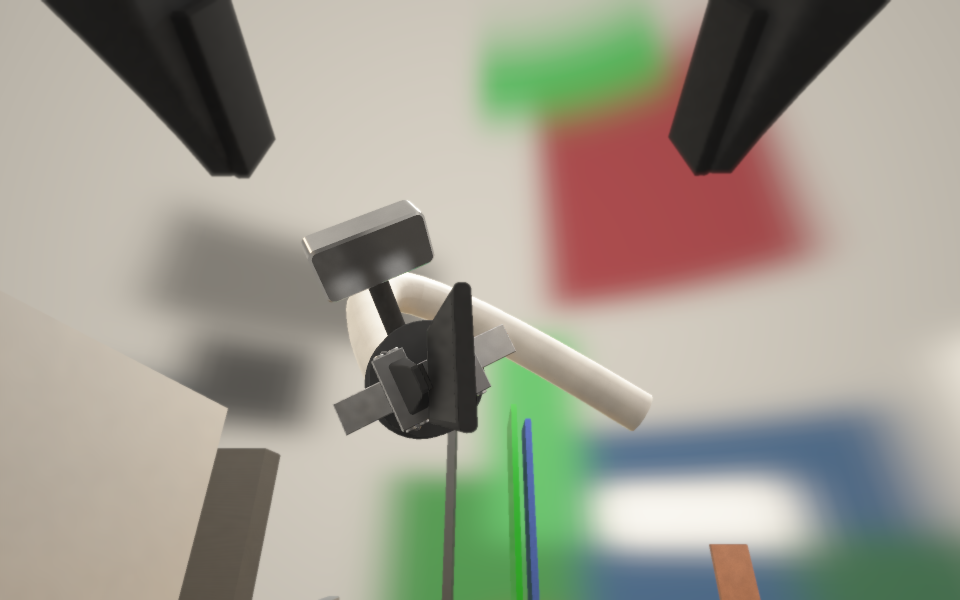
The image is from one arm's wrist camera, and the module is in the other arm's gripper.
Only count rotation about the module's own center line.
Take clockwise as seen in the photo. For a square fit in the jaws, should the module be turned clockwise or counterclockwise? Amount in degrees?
counterclockwise, 23 deg
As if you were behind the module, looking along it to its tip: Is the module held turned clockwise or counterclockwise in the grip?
counterclockwise
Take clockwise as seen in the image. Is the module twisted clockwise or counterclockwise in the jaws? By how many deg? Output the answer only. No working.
clockwise, 23 deg
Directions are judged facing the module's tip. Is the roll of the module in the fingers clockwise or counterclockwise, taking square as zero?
clockwise
